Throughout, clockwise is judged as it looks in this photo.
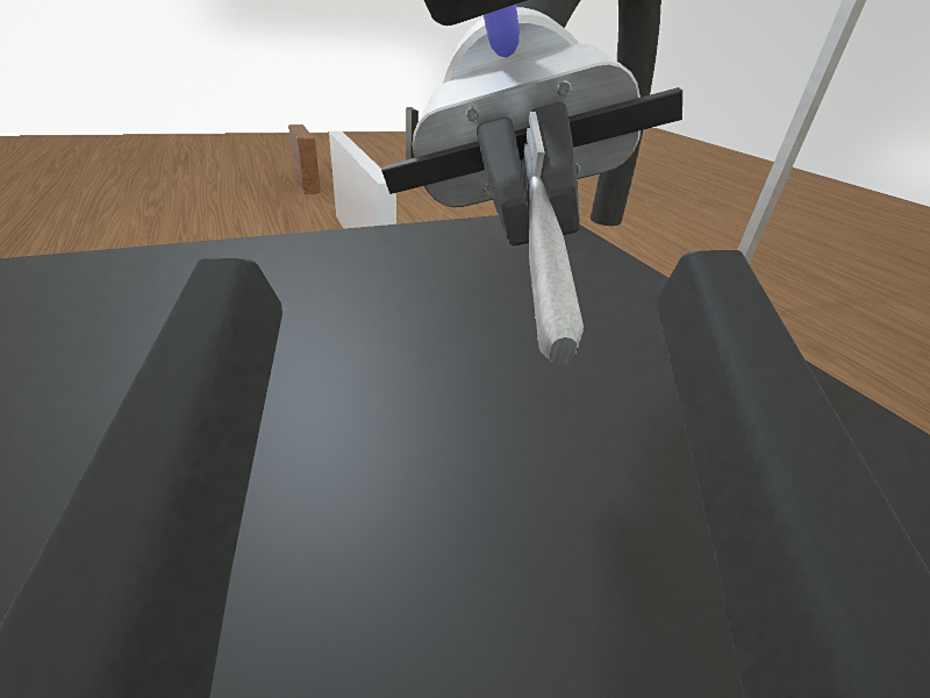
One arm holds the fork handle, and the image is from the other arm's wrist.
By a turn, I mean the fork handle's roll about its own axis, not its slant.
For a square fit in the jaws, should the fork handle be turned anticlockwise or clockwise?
anticlockwise
